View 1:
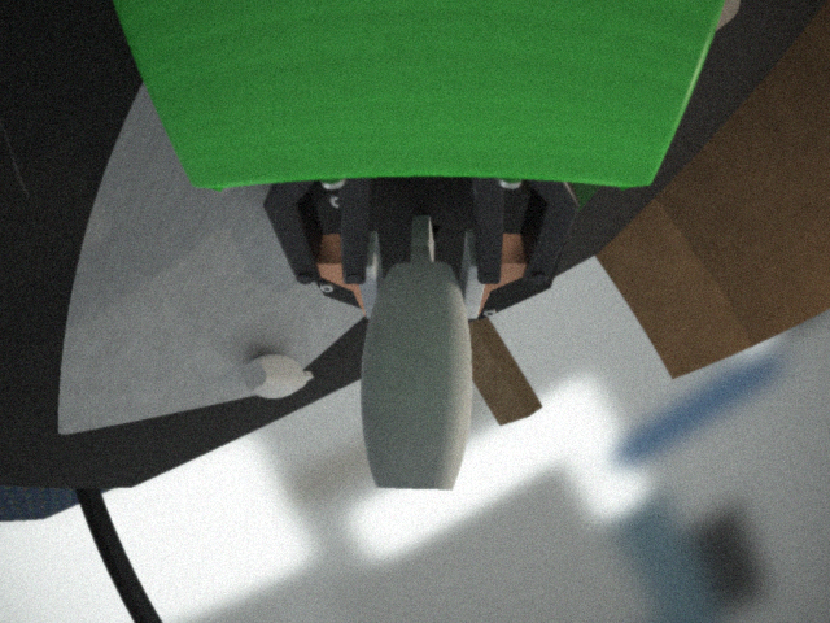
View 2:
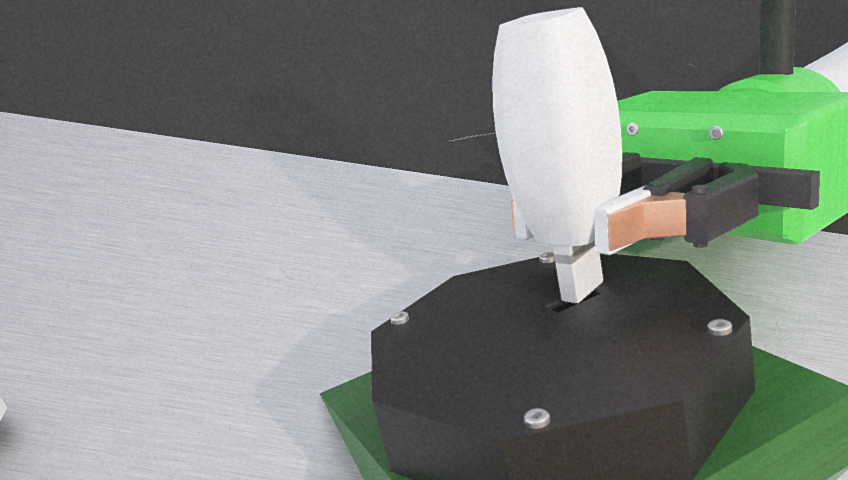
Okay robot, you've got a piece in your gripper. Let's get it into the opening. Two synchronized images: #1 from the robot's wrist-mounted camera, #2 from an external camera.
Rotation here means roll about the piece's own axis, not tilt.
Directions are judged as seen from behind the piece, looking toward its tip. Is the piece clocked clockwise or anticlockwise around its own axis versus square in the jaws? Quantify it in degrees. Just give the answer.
anticlockwise, 7°

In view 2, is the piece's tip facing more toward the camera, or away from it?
away
